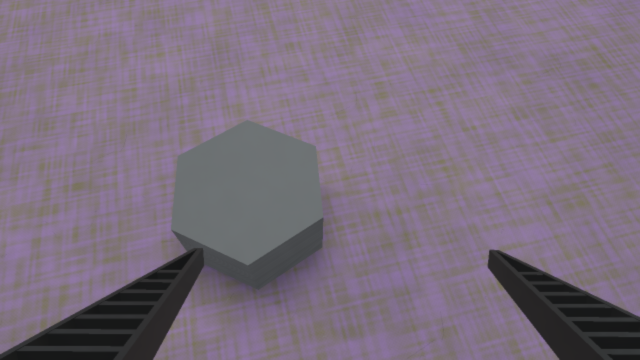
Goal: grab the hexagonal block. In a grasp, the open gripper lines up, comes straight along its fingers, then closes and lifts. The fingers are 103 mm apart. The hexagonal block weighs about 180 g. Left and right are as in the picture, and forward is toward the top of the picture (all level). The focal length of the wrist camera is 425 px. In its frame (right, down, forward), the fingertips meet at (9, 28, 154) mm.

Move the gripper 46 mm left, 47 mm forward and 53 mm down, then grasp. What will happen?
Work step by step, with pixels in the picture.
Open fingertips: (151, 206) and (347, 207)
Their height above the table: 33 mm
Way in: clear.
The fingers overlap it by 14 mm from their tips.
Width at the pads: 76 mm
Once gripped, the pads press on it head-on.
Weight: about 180 g
Center of mass: (252, 203)
The pads can hold that.
Answer: It's held firmly, and lifts cleanly.

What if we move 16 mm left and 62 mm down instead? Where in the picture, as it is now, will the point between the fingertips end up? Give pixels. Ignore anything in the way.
(305, 301)

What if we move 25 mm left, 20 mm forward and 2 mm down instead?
(278, 210)

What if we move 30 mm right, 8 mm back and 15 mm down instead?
(422, 292)
